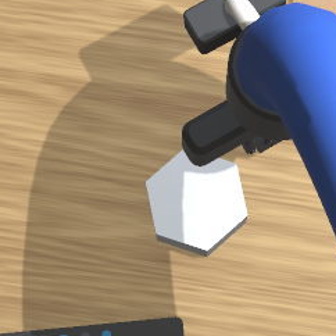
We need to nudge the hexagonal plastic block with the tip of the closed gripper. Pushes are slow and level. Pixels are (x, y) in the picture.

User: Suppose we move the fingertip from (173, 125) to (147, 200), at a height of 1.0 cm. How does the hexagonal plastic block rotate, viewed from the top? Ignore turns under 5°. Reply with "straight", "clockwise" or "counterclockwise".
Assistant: counterclockwise
